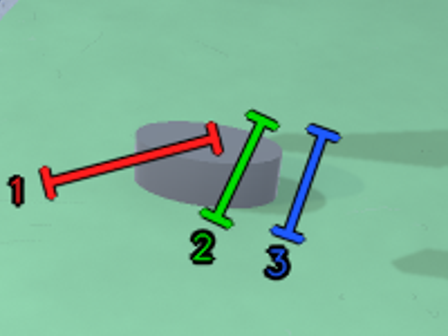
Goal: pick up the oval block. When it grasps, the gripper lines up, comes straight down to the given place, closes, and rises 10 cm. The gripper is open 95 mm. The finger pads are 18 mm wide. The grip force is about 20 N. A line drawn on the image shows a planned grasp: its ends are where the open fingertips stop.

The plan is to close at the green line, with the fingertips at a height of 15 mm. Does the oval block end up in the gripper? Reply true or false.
true
